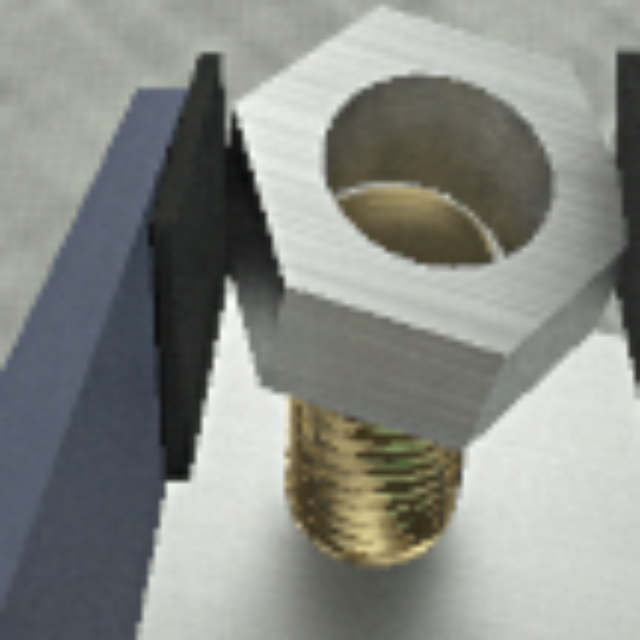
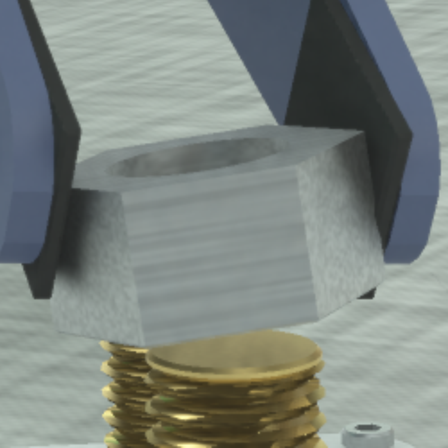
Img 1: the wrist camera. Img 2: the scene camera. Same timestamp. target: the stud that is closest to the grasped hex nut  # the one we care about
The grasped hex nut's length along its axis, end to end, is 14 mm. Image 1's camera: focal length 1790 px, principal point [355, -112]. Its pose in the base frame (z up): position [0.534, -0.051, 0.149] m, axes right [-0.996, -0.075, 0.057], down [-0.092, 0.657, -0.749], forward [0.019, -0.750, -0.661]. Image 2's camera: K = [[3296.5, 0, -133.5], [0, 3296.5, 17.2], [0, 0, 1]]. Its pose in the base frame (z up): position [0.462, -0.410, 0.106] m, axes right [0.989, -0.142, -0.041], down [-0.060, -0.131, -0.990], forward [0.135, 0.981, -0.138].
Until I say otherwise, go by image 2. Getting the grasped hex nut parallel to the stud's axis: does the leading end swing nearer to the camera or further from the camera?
further

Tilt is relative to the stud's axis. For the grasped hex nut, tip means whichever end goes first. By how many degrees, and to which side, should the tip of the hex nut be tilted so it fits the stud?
7° to the left

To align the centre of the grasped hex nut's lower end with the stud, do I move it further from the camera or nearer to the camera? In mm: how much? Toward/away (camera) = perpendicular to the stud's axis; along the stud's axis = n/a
nearer, 3 mm

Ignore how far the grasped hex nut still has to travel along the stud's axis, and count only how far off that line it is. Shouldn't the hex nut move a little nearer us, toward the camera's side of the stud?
Yes
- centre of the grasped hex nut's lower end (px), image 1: [402, 272]
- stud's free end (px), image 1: [398, 260]
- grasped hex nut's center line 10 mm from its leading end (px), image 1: [428, 196]
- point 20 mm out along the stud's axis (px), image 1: [419, 86]
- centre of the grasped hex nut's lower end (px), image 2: [220, 307]
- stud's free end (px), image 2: [233, 347]
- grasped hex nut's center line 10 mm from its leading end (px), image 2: [203, 197]
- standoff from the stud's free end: 3 mm
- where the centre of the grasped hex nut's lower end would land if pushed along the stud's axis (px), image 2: [221, 339]
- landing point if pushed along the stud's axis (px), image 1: [399, 295]

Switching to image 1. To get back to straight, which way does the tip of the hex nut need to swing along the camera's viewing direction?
Toward the camera

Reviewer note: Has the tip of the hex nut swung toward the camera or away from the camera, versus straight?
The tip has swung 3° away from the camera.

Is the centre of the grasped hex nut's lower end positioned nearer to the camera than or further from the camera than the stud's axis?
nearer

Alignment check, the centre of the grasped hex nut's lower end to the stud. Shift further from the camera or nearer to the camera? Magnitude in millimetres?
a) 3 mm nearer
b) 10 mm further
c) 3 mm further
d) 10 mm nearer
c
